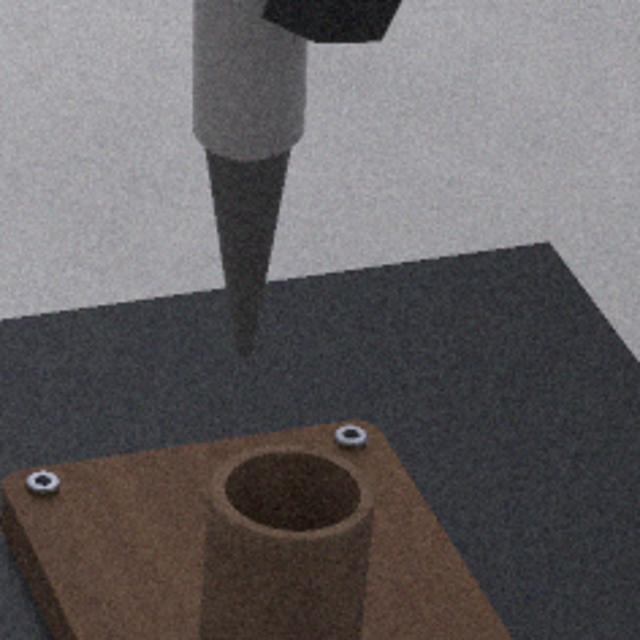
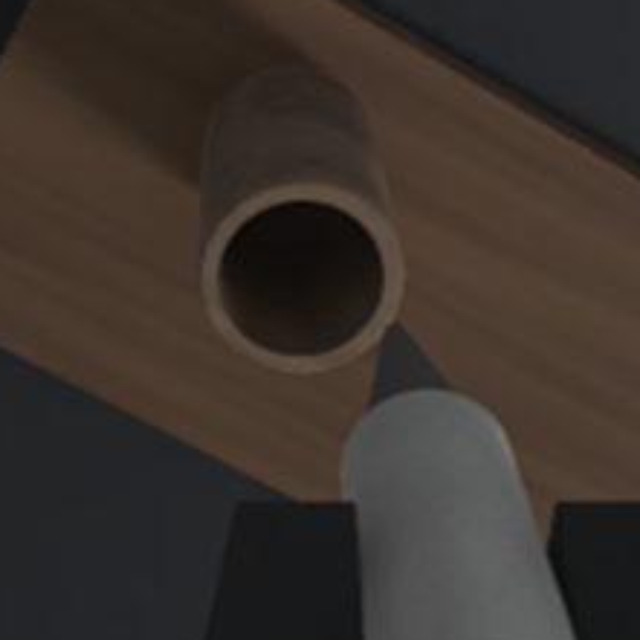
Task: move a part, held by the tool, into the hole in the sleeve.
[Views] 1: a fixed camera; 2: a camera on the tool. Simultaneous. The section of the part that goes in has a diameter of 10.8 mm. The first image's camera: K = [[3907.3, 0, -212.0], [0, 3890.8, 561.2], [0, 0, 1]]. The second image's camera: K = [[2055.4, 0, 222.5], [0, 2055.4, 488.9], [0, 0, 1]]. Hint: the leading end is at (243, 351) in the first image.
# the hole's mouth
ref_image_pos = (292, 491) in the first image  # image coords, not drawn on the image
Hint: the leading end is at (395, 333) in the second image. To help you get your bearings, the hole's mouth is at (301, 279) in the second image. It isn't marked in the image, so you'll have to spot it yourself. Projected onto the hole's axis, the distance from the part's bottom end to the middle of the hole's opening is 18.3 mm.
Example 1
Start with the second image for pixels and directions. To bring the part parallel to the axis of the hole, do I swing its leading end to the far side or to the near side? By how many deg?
Near side, 5°
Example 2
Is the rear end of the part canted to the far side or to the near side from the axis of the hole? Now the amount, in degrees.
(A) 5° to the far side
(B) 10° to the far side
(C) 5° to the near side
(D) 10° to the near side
C
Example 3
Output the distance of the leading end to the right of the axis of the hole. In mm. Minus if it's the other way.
+8
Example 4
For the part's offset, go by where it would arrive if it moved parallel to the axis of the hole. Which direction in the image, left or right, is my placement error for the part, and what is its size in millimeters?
Right, 8 mm
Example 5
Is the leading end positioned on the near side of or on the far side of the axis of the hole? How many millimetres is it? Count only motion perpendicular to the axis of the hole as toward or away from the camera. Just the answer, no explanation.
Near side, 1 mm
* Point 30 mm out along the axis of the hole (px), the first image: (310, 293)
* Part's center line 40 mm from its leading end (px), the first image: (249, 84)
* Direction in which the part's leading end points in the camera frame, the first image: [0.06, 0.75, 0.65]
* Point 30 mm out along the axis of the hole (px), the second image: (312, 404)
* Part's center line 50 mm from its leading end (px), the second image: (445, 554)
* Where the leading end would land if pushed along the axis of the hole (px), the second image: (381, 262)
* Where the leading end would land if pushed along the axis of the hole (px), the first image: (234, 470)
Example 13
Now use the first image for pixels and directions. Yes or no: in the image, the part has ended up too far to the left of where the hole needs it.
Yes
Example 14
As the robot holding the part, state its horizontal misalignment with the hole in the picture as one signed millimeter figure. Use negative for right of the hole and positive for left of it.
+8 mm
